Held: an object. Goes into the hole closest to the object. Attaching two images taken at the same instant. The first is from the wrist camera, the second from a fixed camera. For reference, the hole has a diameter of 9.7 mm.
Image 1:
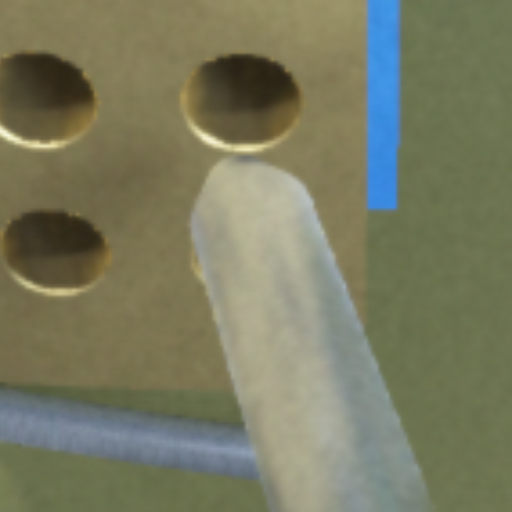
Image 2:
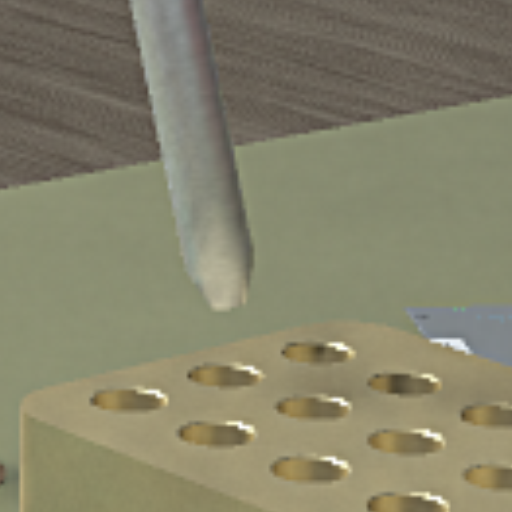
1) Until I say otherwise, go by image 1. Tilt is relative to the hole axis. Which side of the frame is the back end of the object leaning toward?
Right
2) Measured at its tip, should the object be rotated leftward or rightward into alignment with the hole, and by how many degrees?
Rightward, 13.2°
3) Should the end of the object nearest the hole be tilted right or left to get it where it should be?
right
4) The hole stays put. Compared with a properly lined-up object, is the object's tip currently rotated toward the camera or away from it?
The tip is rotated 6.2° away from the camera.
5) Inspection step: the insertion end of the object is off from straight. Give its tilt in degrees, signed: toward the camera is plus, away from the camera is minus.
-6.2°
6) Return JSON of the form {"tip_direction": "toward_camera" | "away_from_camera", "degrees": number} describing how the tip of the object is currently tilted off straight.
{"tip_direction": "away_from_camera", "degrees": 6.2}
